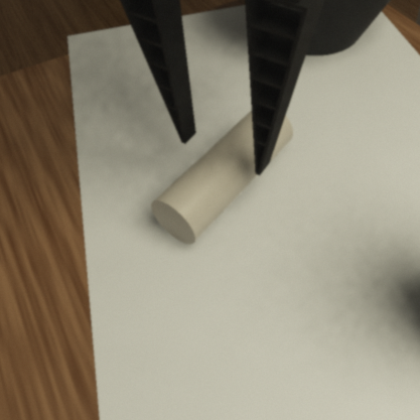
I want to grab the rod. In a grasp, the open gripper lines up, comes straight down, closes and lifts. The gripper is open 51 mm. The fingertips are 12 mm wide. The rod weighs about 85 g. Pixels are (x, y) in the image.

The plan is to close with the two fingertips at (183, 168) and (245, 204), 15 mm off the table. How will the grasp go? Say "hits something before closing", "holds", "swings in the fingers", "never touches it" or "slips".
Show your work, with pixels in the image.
Way in: clear.
The fingers overlap it by 19 mm from their tips.
Width at the pads: 33 mm
Once gripped, the pads press on it head-on.
Weight: about 85 g
Center of mass: (226, 169), 14 mm horizontally from the middle of where it's gripped
The pads can hold that.
Answer: holds
